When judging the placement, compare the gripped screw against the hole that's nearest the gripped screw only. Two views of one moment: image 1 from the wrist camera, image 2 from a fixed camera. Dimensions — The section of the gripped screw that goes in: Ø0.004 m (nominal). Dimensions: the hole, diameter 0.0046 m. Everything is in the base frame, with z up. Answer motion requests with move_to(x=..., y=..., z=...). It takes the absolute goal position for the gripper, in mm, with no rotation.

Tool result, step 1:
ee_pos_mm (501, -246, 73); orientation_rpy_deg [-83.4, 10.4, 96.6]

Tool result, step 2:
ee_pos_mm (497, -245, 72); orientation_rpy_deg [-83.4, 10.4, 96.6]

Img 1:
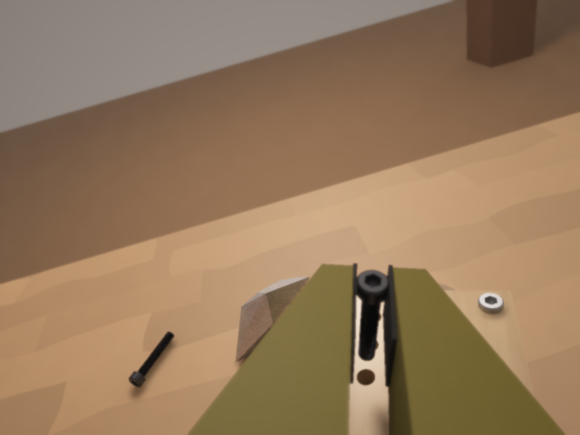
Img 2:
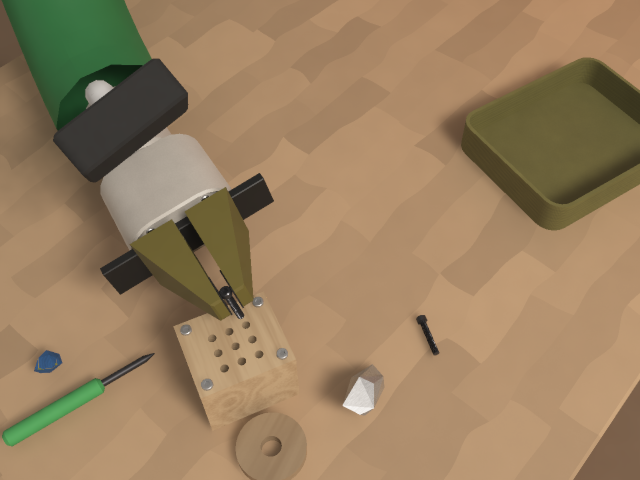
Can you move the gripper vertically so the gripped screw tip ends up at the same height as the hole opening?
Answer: move_to(x=497, y=-245, z=62)

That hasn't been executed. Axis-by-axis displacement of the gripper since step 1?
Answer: (-4, 1, -1)

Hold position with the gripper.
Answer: move_to(x=497, y=-245, z=72)
